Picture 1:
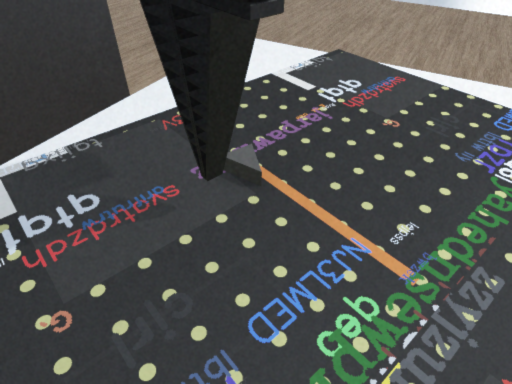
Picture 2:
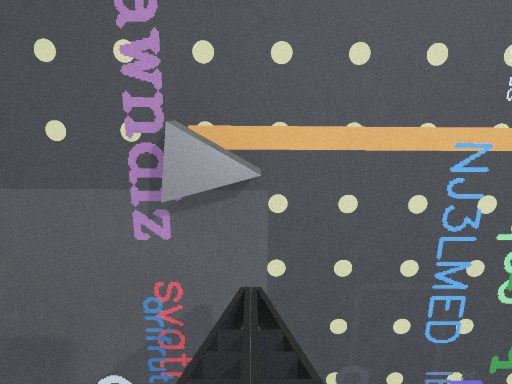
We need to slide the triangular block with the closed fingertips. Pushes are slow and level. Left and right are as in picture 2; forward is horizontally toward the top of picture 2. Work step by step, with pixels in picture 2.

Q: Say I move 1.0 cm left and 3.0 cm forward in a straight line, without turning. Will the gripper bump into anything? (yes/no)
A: Path of the gripper's tip: (250, 302) to (219, 223)
Height above the table: 3.2 cm to 3.2 cm
Nothing is in the way.
Answer: no
